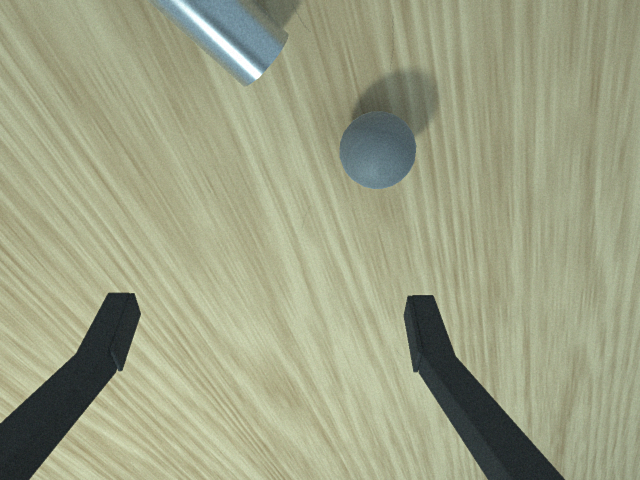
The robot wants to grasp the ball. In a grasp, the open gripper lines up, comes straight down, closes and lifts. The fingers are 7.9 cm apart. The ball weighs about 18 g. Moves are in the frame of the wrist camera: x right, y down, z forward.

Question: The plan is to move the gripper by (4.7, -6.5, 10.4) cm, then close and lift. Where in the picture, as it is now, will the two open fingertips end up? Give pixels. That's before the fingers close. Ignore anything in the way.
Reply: (308, 147) and (464, 150)

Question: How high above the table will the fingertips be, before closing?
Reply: 2.1 cm

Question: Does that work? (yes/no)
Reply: yes

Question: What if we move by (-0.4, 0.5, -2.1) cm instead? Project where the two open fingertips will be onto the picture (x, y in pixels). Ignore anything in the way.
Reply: (91, 334) and (402, 336)

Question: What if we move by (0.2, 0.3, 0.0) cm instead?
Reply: (144, 313) and (411, 315)
